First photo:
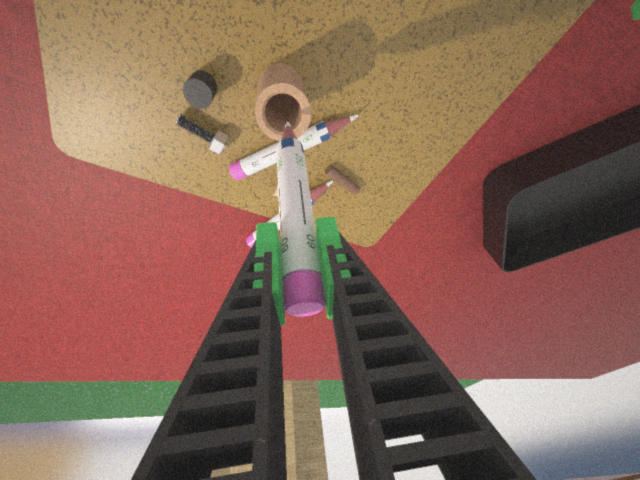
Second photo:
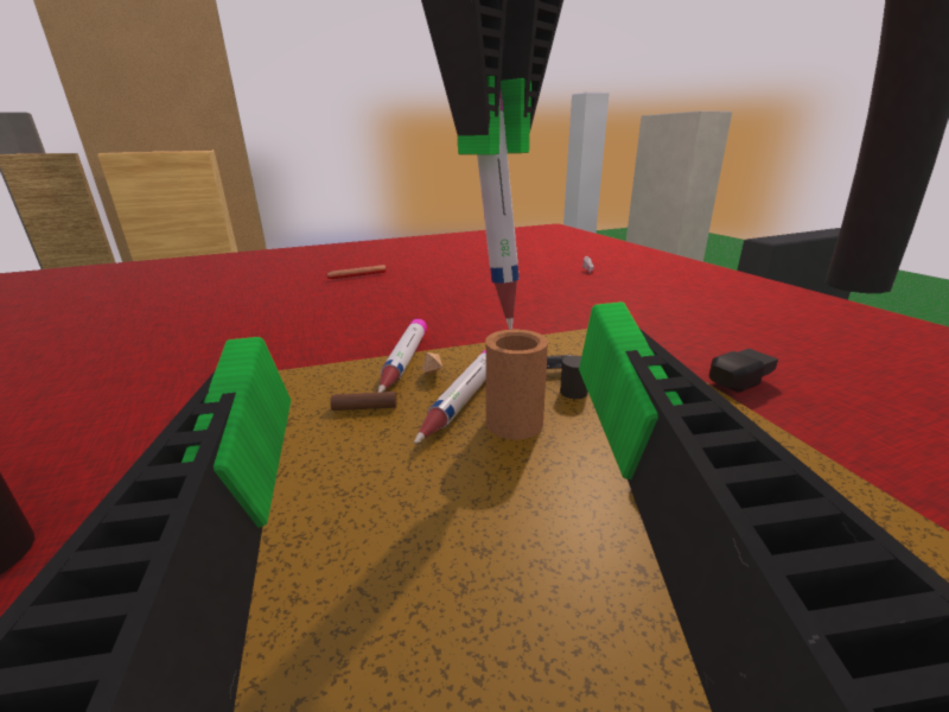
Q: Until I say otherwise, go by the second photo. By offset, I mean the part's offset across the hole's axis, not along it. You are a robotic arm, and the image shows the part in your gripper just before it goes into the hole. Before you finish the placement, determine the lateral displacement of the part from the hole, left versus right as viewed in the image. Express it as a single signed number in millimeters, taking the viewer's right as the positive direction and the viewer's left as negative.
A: -3 mm

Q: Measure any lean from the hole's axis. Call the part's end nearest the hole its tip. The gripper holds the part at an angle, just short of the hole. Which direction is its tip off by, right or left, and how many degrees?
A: Right, 7 degrees

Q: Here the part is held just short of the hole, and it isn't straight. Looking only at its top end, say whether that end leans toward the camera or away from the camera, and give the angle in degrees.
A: Away from the camera, 6°
